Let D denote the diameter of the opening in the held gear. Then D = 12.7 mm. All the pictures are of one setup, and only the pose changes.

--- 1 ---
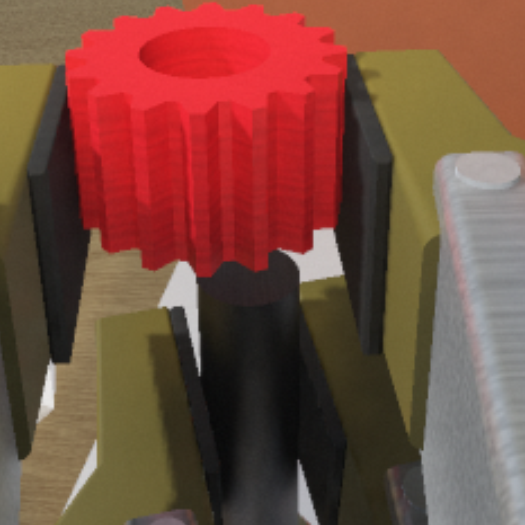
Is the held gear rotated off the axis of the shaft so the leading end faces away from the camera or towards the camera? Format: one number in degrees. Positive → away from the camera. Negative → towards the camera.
0.0
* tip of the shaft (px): (248, 273)

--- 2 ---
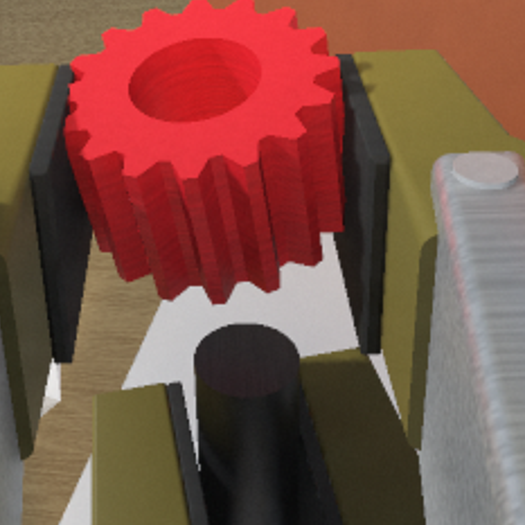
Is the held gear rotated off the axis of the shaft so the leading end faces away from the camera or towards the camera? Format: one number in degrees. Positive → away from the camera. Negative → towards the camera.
11.7
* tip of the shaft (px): (246, 358)

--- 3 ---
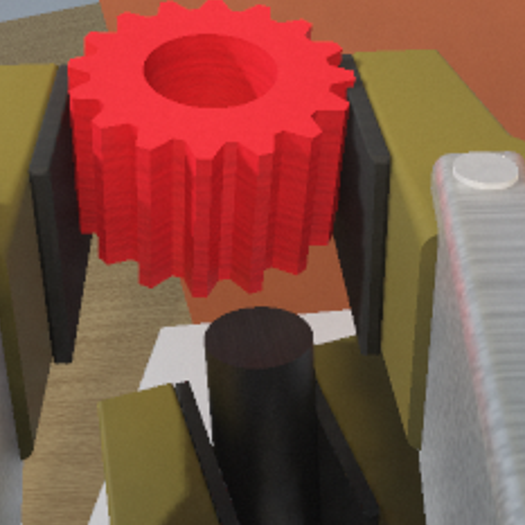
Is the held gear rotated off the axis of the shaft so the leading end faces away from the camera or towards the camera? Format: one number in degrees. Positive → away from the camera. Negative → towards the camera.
16.2
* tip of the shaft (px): (258, 336)

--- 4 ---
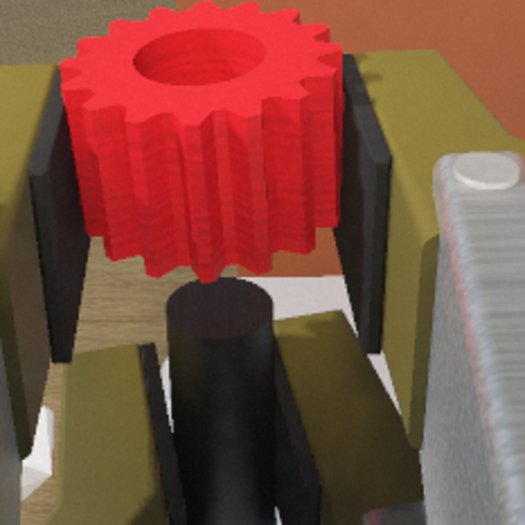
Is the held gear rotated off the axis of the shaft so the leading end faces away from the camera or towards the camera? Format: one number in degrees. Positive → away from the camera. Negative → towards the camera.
6.2
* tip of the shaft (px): (219, 306)

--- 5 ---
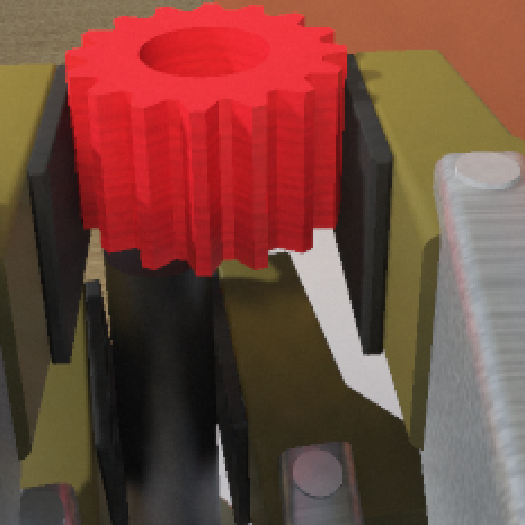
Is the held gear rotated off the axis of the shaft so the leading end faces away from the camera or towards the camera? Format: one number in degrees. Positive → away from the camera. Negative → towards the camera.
0.0
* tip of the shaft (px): (156, 245)

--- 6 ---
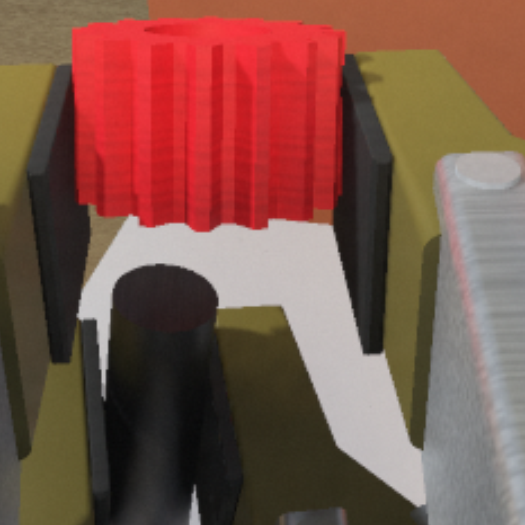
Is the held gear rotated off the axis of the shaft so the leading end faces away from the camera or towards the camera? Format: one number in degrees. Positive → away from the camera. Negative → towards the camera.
-16.1
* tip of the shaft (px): (165, 296)

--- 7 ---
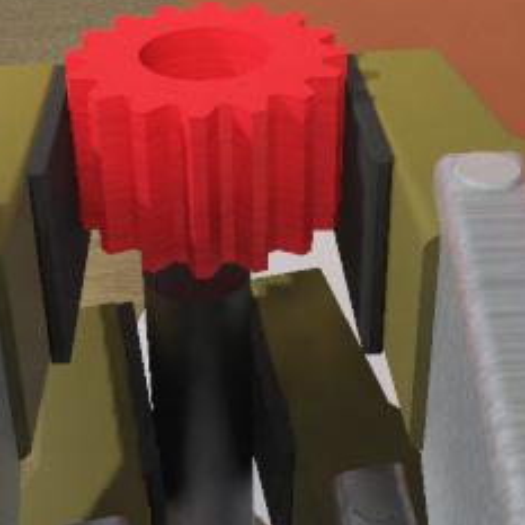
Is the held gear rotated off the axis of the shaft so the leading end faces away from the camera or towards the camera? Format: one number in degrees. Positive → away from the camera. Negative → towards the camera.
0.0
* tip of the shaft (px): (196, 268)

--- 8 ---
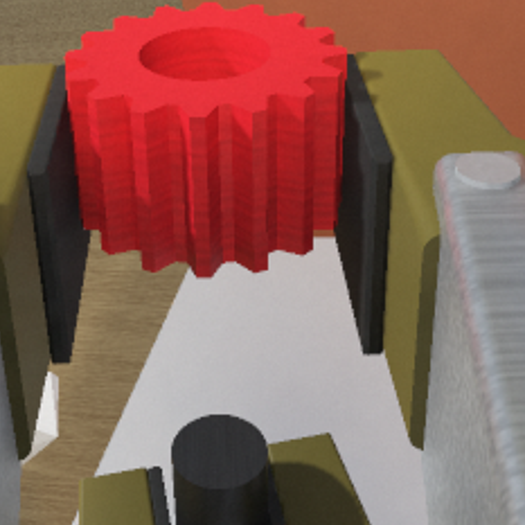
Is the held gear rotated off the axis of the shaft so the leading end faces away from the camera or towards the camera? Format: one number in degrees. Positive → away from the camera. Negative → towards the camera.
0.0
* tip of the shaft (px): (219, 450)
